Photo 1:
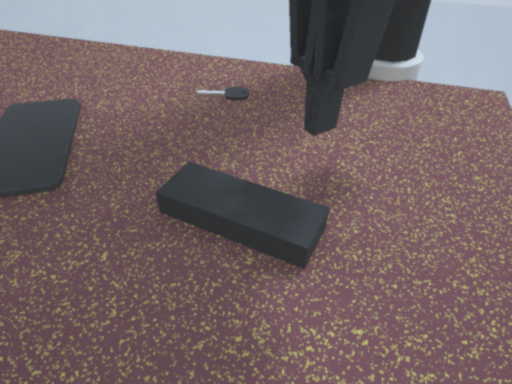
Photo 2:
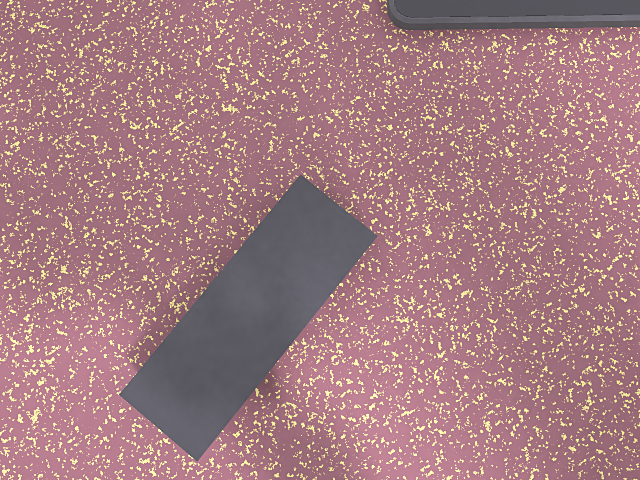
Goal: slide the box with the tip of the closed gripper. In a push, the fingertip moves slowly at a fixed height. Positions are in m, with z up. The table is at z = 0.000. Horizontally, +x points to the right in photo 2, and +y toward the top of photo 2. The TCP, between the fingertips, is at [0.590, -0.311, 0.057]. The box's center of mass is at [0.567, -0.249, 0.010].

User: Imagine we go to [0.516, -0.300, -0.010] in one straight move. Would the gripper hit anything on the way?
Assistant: Yes
